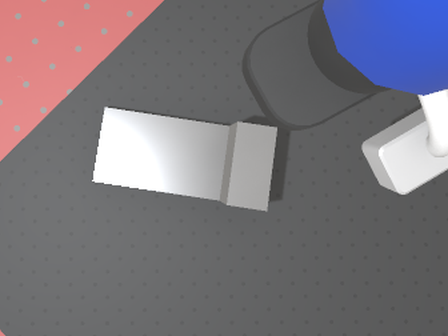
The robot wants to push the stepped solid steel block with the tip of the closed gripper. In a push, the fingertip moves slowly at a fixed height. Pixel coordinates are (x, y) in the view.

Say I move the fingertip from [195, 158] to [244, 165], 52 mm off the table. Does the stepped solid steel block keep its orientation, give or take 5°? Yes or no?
Yes
